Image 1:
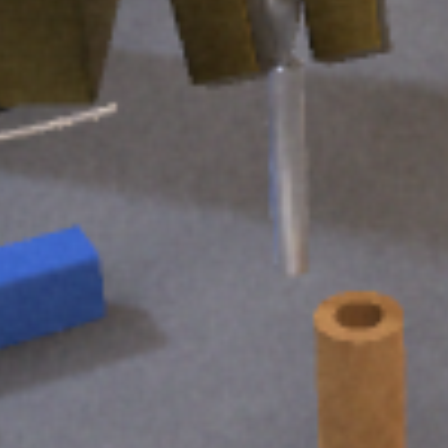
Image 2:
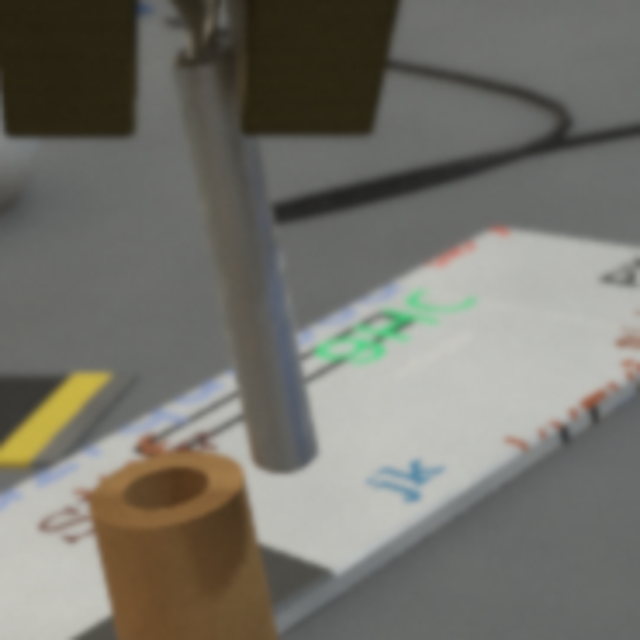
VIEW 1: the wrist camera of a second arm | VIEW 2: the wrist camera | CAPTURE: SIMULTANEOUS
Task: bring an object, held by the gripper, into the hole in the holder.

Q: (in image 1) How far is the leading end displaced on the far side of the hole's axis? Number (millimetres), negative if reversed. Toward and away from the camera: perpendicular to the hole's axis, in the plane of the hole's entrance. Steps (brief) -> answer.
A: Image 1: leading end at [292, 270], hole at [359, 315]
Image 2: leading end at [286, 460], hole at [165, 487]
Let g be the gap along the axis, d the offset away from image 1's camera, and s the offset to the right in image 1
s ≈ -9.6 mm
In image 1 it looks 6.9 mm out along the axis: 0.83 g + 0.55 d + 0.02 s = 6.9
In image 2 it looks 0.1 mm out along the axis: 0.9 g - 0.43 d = 0.1
Solving: g = 3.6 mm, d = 7.4 mm
So: 7.4

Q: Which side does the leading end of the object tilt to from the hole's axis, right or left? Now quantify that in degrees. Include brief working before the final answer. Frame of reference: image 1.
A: Leading end at [292, 270]
30 mm back along its center line: [284, 86]
If it were straight, that would be at [284, 88]
The difference has a component of 0.1 px right
At about 7.0 px/mm, that's 0.1 / 7.0 = 0.0 mm
Its top leans asin(0.0 / 30) = 0° that way
So: 0°

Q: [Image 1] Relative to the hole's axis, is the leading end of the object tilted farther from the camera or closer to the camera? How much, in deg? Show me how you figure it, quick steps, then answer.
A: If it were straight, the object would be seen about 58° from end-on
It's seen about 60° from end-on
Its top leans 60 - 58 = 2° farther from the camera, so its leading end points closer to the camera
So: closer, 2°
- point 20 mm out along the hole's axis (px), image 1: [356, 195]
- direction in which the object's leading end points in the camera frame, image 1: [0.02, 0.94, 0.33]
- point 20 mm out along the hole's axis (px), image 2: [117, 261]
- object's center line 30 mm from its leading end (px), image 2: [214, 98]
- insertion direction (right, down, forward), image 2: [0.21, 0.96, 0.18]
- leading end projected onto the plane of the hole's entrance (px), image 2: [295, 502]
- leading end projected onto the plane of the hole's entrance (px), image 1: [293, 290]
